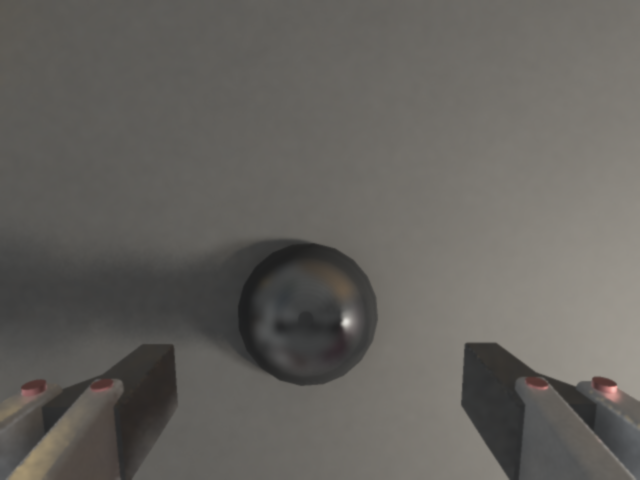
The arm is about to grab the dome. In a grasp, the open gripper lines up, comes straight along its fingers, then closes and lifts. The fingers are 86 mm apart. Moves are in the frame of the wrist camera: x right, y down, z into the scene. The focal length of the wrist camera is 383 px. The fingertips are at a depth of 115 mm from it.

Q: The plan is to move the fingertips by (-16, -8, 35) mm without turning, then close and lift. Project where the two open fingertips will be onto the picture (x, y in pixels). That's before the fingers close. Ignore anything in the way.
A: (169, 324) and (389, 323)

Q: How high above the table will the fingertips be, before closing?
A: 18 mm

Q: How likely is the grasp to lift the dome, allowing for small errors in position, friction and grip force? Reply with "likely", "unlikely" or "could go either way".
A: unlikely

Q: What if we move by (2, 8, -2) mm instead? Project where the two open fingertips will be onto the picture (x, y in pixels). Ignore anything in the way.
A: (179, 407) and (471, 406)

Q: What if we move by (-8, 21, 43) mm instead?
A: (194, 390) and (403, 389)

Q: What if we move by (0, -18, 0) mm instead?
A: (176, 317) and (462, 316)
